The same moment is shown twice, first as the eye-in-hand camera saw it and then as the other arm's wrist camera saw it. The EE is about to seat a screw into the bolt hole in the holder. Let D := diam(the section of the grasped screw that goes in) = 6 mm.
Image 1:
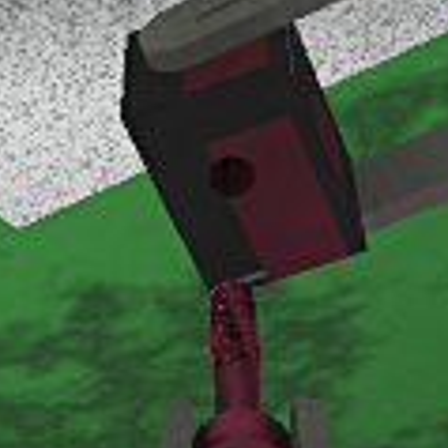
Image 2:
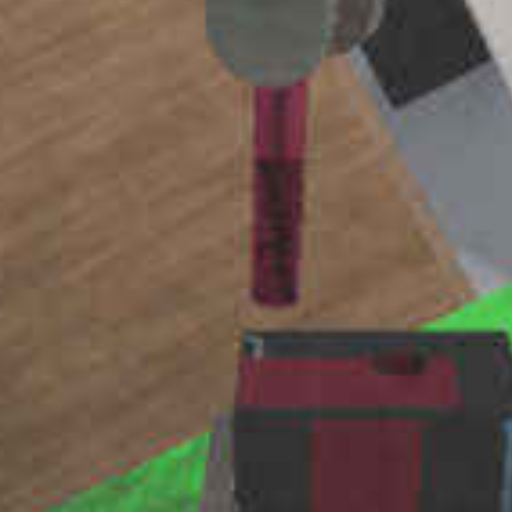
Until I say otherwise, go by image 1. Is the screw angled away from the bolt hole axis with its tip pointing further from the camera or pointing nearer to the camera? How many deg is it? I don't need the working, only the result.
further, 2°

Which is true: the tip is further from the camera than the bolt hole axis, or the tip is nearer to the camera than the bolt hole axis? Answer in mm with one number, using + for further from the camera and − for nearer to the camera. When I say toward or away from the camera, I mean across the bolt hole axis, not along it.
15

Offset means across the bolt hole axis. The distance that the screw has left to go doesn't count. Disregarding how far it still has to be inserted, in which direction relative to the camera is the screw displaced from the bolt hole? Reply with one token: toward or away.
away

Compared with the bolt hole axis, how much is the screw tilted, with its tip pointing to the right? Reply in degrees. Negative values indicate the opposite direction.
-1
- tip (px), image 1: (232, 297)
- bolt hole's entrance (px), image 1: (232, 176)
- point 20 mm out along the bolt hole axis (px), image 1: (236, 268)
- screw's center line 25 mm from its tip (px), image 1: (239, 420)
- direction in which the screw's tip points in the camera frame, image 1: [-0.01, -0.51, 0.86]
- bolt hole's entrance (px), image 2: (400, 364)
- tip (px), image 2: (275, 298)
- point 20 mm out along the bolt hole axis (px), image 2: (404, 193)
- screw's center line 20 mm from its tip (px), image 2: (280, 130)
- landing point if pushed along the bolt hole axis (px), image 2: (276, 343)
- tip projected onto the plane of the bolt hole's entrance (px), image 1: (231, 272)

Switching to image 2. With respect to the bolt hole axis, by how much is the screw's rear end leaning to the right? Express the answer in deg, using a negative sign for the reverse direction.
2

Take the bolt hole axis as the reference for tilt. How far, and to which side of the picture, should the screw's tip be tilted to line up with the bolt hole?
2° to the right
